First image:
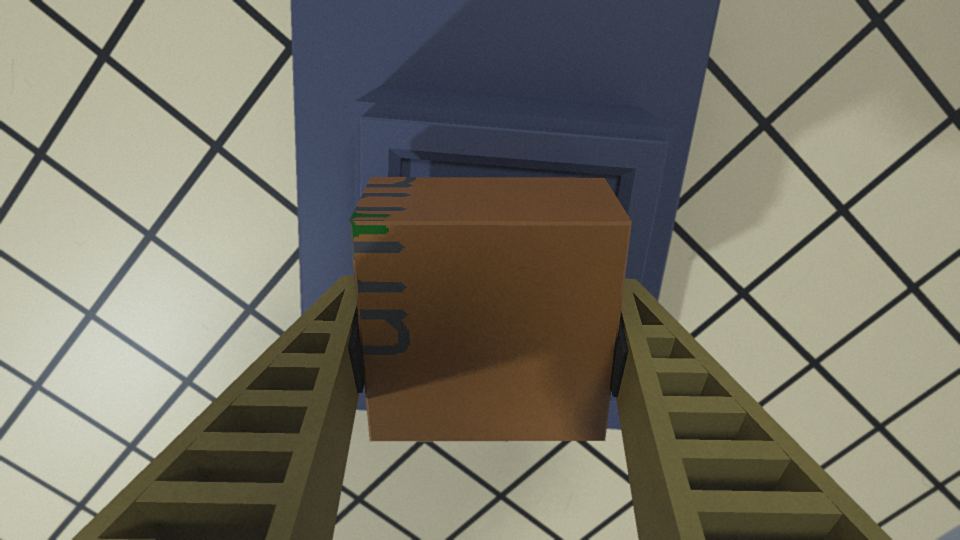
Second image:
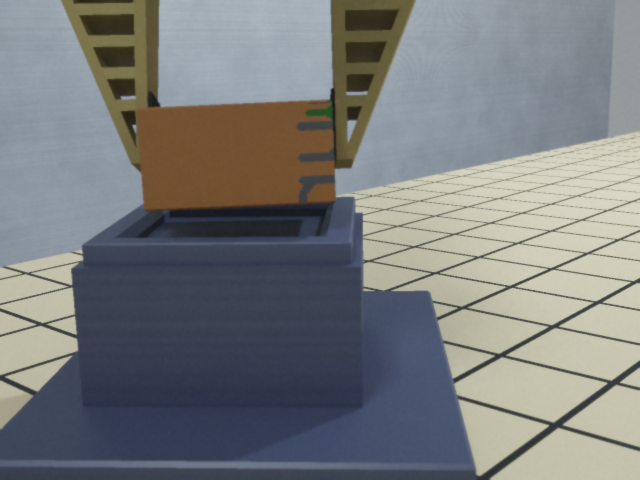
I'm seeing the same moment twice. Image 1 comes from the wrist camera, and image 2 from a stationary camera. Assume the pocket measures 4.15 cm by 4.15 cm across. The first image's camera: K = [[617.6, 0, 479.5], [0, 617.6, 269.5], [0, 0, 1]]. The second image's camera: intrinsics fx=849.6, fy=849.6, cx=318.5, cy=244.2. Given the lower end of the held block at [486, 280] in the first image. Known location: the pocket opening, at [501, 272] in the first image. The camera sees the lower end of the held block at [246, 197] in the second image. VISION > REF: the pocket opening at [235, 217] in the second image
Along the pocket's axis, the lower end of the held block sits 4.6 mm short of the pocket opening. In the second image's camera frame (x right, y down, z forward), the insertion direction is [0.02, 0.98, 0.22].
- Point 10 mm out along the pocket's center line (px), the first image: [502, 293]
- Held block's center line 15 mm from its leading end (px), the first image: [488, 320]
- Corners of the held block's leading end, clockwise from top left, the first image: [374, 178], [601, 179], [583, 367], [387, 367]
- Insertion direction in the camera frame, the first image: [0.02, -0.38, 0.93]
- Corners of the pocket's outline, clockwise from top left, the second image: [125, 236], [169, 202], [326, 201], [317, 234]
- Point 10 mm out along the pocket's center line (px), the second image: [233, 175]
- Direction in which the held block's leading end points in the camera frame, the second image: [0.04, 0.99, 0.16]
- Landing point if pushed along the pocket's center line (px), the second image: [247, 217]
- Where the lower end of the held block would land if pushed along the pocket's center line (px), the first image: [486, 271]

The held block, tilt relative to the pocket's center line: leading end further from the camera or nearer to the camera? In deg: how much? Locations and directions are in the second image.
4 degrees nearer

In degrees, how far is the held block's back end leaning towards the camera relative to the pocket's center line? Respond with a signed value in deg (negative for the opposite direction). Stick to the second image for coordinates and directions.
-4

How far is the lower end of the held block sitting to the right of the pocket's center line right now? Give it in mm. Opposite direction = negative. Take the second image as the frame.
2.8

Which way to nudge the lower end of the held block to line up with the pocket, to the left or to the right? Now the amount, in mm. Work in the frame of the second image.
2.8 mm left

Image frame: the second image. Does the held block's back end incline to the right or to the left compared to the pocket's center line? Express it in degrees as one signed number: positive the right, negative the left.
-1

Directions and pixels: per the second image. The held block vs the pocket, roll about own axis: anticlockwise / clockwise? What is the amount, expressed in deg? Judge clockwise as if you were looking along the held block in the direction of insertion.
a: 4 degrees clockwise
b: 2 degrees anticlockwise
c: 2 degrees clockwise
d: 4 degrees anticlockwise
d

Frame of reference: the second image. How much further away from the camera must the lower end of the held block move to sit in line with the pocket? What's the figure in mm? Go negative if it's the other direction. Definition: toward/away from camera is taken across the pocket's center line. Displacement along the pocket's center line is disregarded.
0.5

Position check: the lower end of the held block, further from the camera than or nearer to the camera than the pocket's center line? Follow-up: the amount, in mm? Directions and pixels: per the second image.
0.5 mm nearer
